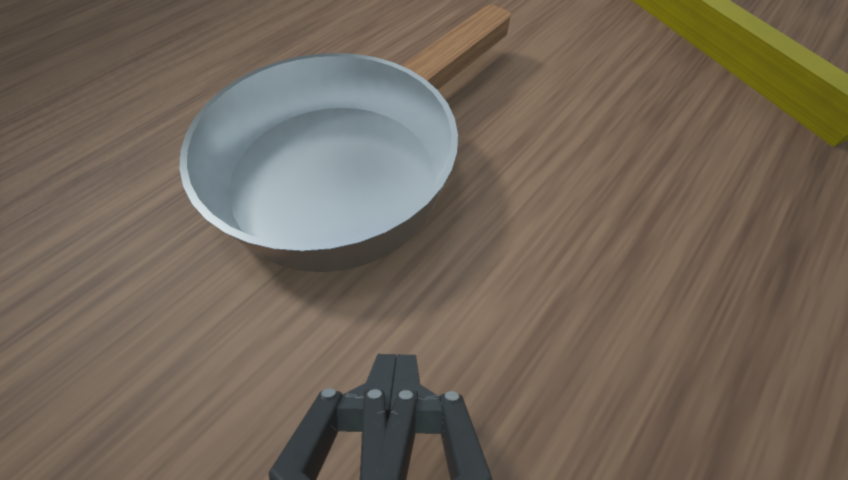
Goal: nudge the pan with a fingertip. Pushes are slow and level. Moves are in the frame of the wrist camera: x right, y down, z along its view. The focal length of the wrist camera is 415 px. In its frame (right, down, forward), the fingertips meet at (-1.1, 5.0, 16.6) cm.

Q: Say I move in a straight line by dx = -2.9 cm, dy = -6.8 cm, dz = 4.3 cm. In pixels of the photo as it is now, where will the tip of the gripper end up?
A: (344, 203)

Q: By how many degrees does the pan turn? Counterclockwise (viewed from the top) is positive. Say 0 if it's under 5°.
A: 0

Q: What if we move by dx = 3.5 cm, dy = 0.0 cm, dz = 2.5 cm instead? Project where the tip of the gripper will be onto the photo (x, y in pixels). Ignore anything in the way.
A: (475, 347)

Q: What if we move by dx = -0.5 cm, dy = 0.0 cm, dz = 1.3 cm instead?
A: (387, 355)

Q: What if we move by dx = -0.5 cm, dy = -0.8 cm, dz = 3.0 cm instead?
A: (390, 328)
